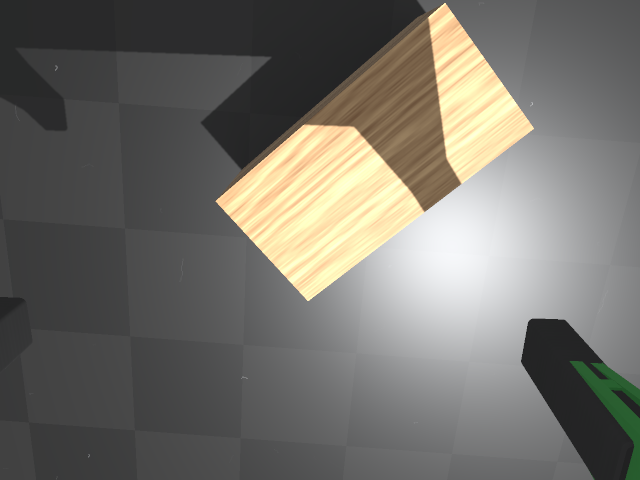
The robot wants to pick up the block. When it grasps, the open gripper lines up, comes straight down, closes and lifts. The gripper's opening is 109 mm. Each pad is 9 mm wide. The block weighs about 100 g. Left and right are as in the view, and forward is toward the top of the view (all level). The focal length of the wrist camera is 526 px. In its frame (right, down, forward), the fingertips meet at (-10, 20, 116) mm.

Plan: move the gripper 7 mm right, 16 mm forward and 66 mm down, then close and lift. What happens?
It's held firmly, and lifts cleanly.

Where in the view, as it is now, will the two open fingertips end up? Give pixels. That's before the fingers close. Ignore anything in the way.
(151, 183) and (482, 196)
